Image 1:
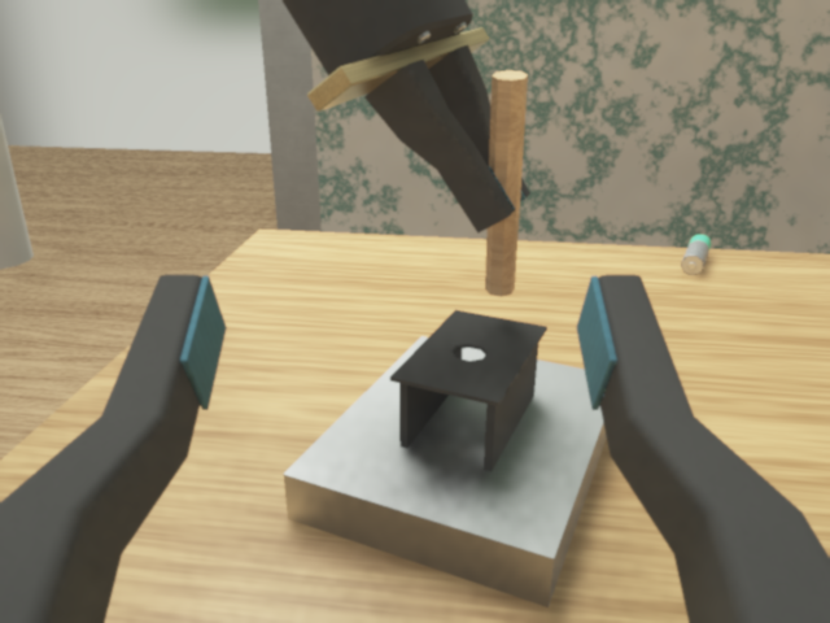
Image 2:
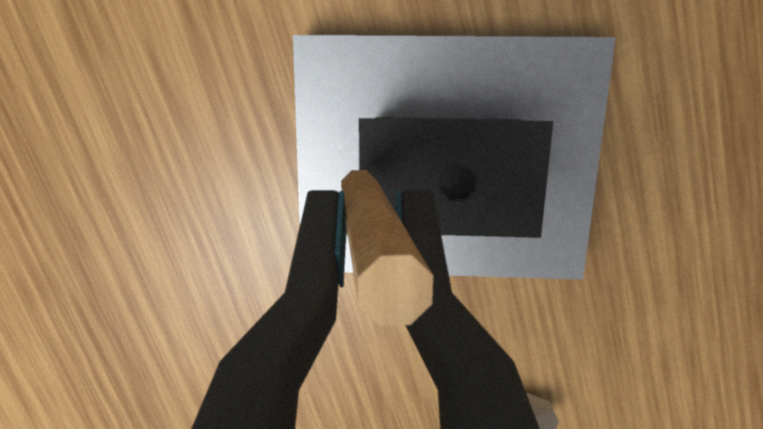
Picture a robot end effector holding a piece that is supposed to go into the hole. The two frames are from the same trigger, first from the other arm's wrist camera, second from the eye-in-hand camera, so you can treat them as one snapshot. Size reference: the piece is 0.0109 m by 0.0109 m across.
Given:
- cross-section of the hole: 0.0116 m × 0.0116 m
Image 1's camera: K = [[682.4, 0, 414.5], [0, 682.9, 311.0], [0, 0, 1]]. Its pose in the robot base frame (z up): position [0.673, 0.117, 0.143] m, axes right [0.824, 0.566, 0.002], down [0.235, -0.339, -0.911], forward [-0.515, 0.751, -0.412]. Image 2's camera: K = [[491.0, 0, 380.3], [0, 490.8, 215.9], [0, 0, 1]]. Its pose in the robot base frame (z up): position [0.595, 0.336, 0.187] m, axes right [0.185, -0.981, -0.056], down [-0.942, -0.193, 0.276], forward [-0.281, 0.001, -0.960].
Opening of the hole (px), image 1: (469, 351)
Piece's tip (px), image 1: (499, 288)
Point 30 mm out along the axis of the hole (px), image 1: (472, 275)
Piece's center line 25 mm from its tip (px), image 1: (502, 232)
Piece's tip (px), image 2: (358, 187)
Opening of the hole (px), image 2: (458, 183)
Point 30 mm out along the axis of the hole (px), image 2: (469, 206)
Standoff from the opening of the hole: 13.1 mm
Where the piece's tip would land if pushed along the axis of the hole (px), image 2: (362, 179)
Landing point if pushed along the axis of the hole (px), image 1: (498, 318)

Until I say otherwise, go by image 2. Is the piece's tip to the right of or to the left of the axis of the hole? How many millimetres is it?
32.0 mm left

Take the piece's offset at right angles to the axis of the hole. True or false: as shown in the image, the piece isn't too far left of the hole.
False

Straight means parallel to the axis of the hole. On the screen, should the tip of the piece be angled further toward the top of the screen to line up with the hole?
Yes

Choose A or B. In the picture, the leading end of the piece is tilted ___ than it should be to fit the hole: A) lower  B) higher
A

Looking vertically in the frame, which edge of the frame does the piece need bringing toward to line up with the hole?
The bottom edge

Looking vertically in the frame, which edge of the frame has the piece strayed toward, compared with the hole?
The top edge

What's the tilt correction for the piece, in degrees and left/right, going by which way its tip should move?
9° right
